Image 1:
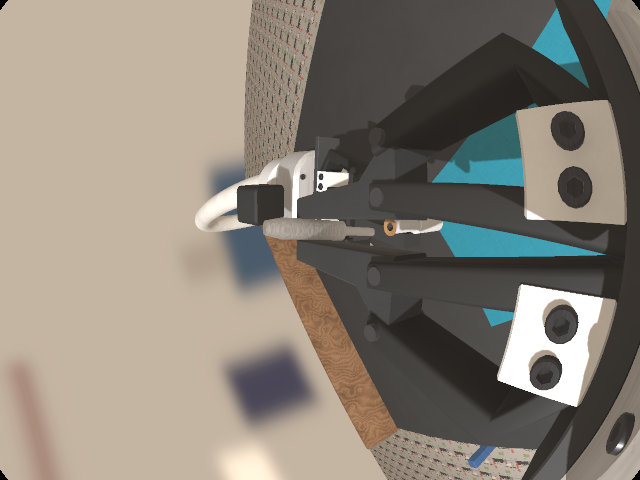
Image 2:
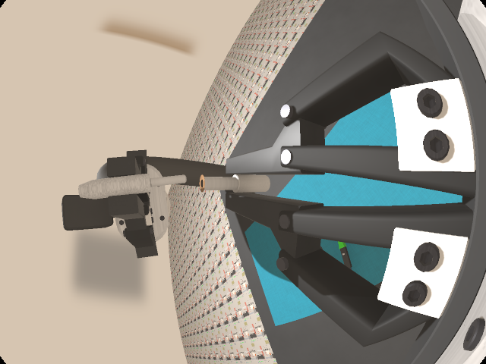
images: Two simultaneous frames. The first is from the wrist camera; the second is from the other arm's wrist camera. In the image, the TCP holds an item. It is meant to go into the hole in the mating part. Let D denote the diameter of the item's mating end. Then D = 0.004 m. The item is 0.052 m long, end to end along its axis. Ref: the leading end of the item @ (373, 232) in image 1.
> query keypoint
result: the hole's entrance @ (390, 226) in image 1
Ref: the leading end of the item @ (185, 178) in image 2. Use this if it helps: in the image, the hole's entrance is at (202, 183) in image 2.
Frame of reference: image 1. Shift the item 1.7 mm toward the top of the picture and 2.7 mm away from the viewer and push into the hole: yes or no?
No. That move goes the wrong way. Swing the item's tail end 7° toward the bottom of the picture, pivoting on its tip. Shift the item 1.7 mm toward the top of the picture and 2.7 mm toward the viewer. Then slide it straight in.
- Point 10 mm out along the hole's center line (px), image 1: (374, 228)
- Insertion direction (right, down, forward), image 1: [0.88, -0.10, 0.46]
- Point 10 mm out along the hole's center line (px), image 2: (183, 183)
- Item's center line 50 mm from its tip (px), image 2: (84, 190)
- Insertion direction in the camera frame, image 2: [0.87, 0.00, 0.50]
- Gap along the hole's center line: 9.1 mm
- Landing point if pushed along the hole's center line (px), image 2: (203, 178)
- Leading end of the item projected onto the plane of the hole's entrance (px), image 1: (386, 230)
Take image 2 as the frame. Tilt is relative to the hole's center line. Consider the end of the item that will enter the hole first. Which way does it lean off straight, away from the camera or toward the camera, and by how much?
Away from the camera, 2°
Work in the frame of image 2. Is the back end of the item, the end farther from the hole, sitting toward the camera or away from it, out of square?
Toward the camera
